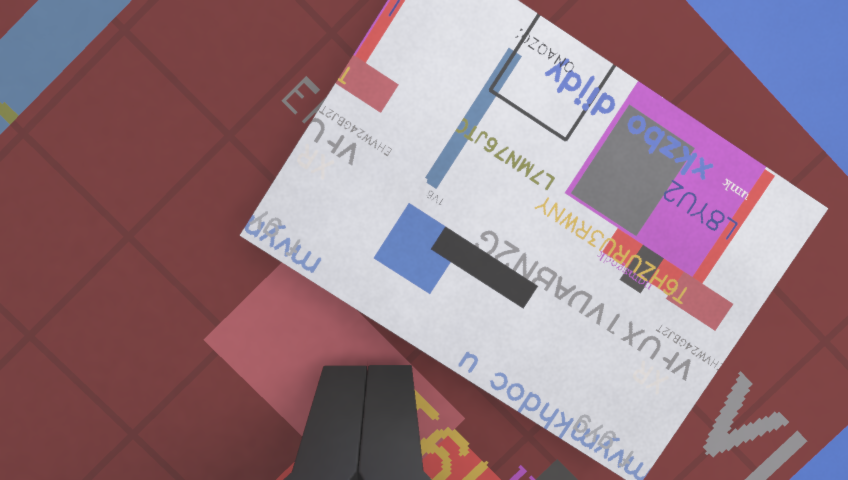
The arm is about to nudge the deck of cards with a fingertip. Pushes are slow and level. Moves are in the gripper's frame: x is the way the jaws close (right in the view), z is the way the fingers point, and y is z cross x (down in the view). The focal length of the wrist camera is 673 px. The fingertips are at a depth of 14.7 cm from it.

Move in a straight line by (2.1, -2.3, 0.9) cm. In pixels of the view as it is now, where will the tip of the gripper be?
(463, 281)

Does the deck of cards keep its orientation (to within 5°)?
Yes.
